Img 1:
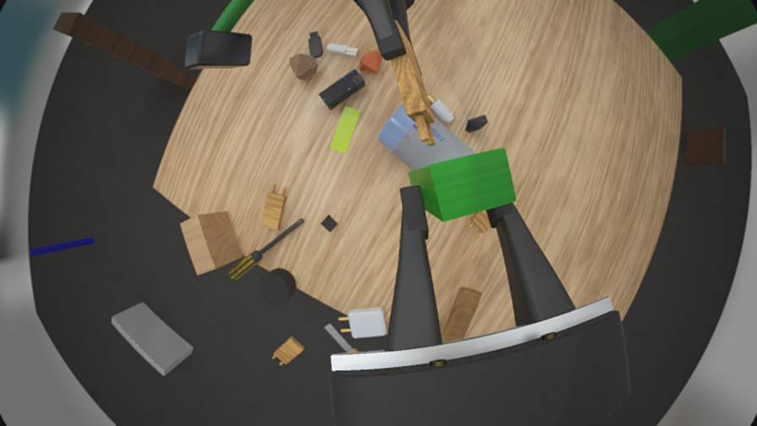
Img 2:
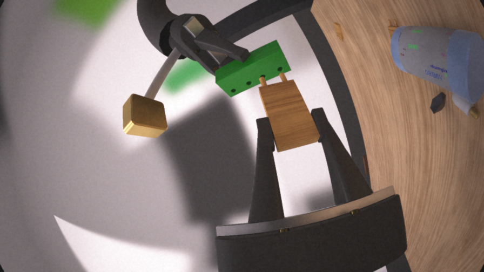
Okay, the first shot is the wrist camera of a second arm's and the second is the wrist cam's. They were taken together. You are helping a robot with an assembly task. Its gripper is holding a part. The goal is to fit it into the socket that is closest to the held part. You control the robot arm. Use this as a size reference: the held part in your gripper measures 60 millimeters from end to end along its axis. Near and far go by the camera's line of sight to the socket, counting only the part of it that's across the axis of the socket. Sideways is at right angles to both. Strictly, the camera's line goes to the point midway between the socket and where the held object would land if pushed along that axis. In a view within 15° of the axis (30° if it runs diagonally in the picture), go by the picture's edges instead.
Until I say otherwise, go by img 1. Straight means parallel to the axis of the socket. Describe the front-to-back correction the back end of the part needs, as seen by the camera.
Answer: Leaning toward the camera

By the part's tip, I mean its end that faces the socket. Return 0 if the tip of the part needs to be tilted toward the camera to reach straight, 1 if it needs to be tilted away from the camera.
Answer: 1

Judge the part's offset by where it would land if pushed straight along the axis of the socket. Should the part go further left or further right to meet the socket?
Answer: right

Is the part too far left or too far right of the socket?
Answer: left

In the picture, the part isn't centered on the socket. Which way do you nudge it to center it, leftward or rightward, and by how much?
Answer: Rightward, 6.5 mm
